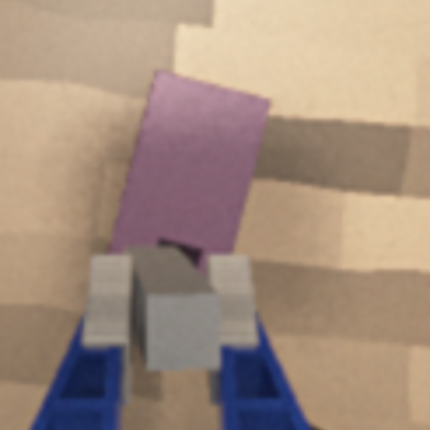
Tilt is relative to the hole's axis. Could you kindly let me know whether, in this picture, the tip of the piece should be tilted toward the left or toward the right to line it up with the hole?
The tip should be tilted toward the right.
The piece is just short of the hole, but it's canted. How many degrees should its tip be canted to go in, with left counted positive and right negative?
-5°
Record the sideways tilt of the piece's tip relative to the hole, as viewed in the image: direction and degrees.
Left, 5°
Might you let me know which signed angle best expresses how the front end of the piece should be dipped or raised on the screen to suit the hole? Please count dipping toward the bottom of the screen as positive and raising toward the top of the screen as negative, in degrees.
-3°
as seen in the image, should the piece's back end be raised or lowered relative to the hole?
it should be lowered.
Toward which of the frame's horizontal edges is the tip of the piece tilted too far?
Toward the bottom edge
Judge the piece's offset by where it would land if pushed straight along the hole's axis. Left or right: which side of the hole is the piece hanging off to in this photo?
left
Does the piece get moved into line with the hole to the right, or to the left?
right
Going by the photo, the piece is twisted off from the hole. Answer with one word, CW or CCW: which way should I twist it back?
CW
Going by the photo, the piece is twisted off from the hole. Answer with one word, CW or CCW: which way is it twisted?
CCW
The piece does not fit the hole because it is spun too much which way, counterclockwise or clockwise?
counterclockwise
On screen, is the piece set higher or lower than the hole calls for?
higher
